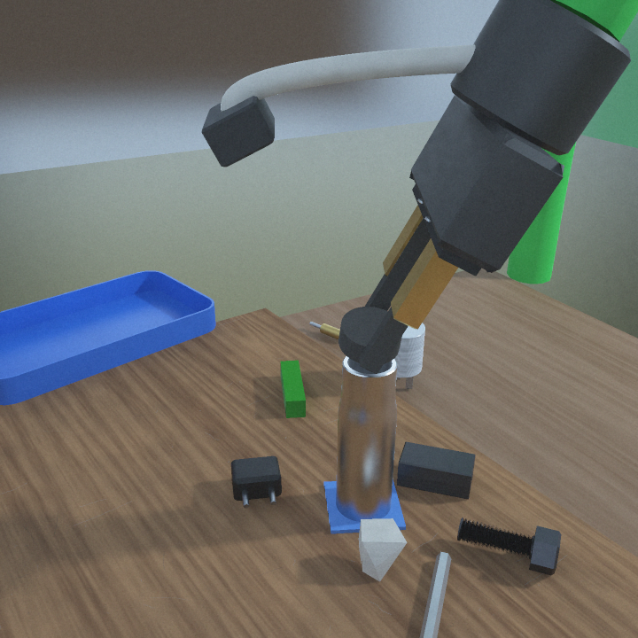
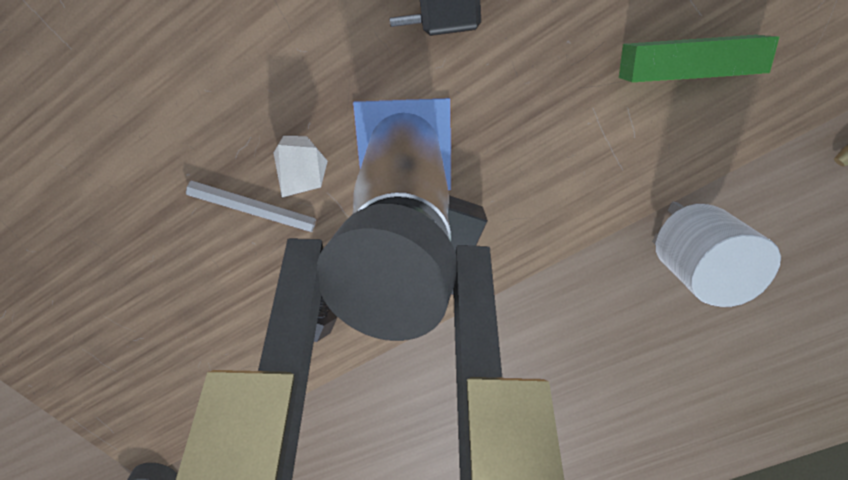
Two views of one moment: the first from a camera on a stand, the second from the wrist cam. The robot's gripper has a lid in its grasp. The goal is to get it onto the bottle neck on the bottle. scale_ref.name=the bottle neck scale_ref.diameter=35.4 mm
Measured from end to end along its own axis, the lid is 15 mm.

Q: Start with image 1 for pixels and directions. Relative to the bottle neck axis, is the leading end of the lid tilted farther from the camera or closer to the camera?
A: Farther

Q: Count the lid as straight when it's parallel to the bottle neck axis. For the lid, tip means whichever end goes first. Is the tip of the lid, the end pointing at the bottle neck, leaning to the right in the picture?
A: No

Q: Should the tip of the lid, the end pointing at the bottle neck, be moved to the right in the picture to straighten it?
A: Yes
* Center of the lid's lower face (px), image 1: [368, 344]
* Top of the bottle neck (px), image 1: [369, 362]
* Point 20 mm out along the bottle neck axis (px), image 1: [371, 335]
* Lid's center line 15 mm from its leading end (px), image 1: [372, 326]
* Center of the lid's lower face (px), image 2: [395, 260]
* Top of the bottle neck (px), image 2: [398, 243]
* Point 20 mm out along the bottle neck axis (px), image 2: [397, 273]
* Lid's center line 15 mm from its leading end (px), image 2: [380, 288]
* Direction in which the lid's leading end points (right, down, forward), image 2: [0.23, -0.51, 0.83]
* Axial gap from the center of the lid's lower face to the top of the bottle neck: 13.8 mm
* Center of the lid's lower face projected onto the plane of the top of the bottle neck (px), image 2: [396, 239]
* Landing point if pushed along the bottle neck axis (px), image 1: [368, 363]

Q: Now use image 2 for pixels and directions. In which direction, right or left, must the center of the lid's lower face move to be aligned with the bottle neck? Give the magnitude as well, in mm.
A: Right, 0.8 mm

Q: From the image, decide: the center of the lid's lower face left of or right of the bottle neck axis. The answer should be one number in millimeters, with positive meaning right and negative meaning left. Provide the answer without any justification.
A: -0.8
